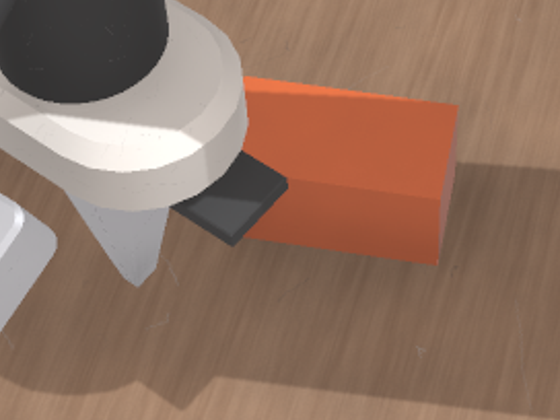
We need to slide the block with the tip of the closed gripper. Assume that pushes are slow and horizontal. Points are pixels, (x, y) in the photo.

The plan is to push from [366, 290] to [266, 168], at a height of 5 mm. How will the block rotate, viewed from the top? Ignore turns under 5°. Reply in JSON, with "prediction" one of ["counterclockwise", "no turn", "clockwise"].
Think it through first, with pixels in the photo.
In the photo, it goes mostly up.
The center of mass is at [341, 171]. Projected to the push's height, it's at [342, 195].
The push's line passes left of the center of mass.
Pushing up, left of the center of mass, turns it clockwise.
Answer: {"prediction": "clockwise"}
